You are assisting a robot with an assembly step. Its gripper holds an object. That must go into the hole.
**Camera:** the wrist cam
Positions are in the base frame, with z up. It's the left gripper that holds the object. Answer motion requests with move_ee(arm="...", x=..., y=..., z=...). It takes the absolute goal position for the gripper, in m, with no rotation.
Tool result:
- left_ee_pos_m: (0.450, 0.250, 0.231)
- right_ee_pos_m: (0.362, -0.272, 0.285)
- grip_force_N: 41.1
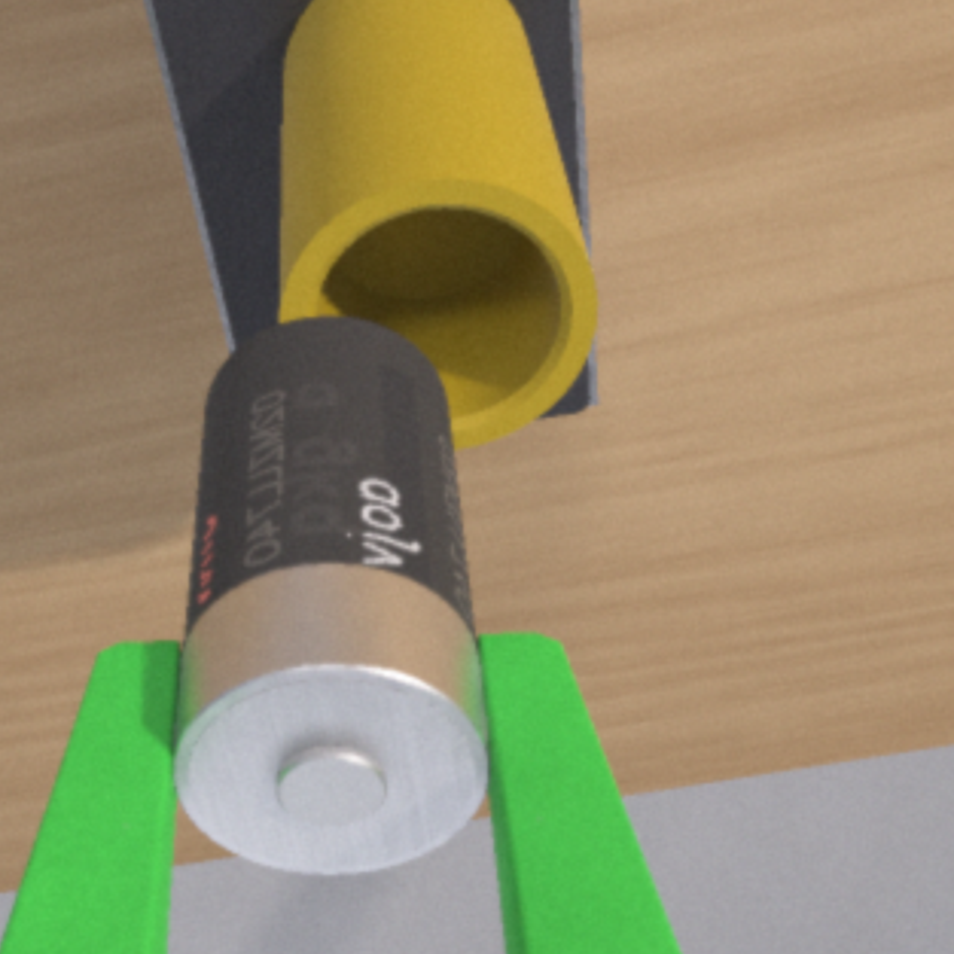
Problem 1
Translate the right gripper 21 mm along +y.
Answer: move_ee(arm="right", x=0.362, y=-0.251, z=0.285)
